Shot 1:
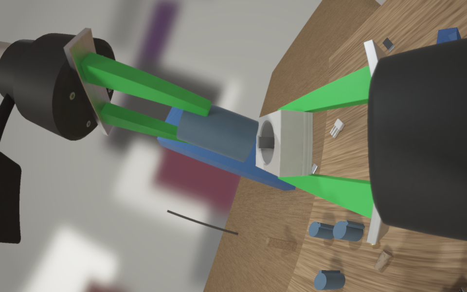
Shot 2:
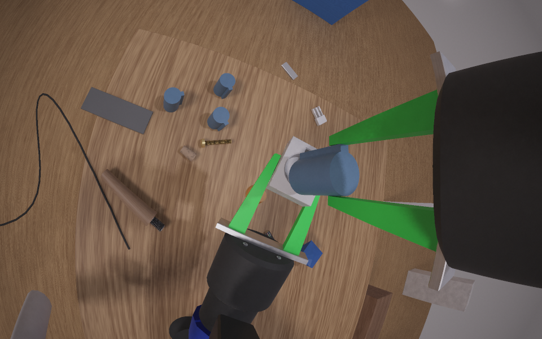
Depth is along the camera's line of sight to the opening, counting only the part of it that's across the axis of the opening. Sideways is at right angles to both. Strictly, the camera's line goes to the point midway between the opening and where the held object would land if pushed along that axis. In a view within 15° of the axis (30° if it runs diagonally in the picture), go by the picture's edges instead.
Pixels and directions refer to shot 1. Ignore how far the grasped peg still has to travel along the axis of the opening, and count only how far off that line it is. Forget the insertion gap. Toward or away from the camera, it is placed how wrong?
Too much toward the camera
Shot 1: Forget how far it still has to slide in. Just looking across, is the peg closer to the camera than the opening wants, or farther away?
closer
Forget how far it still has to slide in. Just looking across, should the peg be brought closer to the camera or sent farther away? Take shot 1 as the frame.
farther away
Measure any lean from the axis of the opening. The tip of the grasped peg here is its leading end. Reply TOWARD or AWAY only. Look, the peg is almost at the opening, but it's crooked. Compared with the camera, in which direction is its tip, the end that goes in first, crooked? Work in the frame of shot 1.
TOWARD
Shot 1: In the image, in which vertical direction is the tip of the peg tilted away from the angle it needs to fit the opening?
Down
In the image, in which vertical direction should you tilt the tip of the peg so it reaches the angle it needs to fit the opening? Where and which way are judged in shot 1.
Up
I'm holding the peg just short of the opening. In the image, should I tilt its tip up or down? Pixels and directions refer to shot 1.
Up
